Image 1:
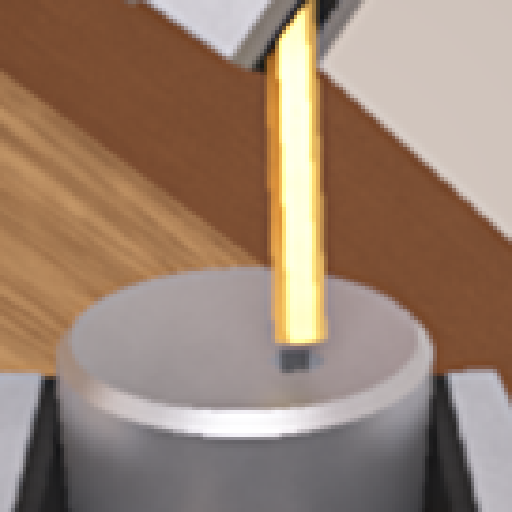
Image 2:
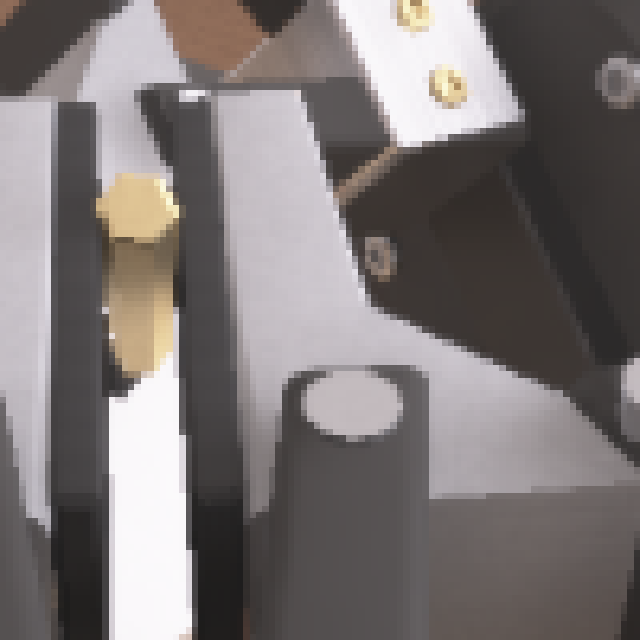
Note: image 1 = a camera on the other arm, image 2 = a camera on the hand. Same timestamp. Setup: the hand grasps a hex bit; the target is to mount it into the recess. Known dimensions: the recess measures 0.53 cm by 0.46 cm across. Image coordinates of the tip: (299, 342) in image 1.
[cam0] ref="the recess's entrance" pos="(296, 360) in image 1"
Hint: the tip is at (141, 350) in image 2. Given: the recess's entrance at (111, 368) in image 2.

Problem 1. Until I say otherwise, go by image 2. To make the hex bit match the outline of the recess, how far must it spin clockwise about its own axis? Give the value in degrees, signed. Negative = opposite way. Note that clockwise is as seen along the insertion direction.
2
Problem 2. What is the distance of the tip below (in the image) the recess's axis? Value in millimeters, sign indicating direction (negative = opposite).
-1
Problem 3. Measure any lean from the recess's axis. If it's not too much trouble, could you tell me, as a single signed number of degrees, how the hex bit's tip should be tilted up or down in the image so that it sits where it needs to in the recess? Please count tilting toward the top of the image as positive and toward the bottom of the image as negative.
-10°
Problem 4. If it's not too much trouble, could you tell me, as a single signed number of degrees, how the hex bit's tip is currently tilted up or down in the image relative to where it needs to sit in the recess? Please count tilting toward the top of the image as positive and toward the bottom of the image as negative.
+10°
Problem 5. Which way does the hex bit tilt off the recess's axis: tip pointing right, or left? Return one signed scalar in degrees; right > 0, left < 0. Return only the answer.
20
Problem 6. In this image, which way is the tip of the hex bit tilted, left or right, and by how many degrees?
Right, 20 degrees
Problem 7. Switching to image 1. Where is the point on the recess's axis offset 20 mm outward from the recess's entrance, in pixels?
(298, 143)
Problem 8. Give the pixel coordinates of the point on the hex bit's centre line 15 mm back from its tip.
(294, 170)
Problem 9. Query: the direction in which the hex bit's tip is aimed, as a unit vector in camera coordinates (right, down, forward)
[0.03, 1.00, -0.02]
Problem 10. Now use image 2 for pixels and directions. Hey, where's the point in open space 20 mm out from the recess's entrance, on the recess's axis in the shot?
(209, 278)
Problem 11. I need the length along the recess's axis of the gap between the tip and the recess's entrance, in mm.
3
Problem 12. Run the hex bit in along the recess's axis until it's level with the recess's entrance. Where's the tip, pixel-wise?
(130, 360)
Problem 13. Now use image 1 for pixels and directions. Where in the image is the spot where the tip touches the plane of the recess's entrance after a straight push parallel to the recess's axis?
(299, 368)
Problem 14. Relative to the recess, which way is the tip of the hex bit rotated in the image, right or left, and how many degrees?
Right, 2 degrees
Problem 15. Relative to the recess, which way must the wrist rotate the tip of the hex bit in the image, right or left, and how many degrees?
Left, 2 degrees
